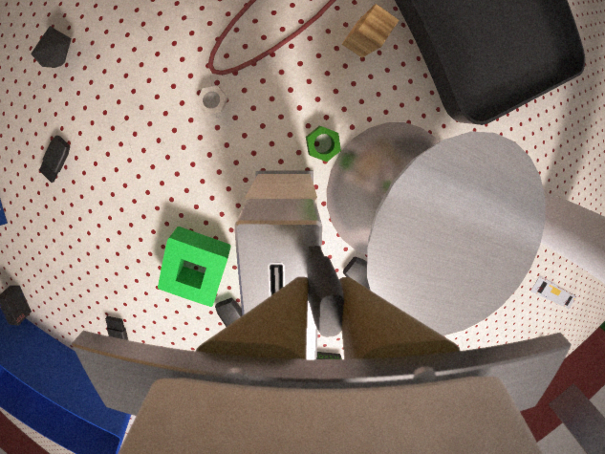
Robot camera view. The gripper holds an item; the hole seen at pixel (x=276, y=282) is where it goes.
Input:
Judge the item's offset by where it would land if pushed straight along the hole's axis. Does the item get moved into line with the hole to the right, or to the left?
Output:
left
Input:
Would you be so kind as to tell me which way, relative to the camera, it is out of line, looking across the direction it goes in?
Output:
Toward the camera
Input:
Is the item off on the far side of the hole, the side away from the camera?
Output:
No
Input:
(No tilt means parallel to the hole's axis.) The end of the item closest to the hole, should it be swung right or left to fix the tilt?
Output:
It should be swung right.
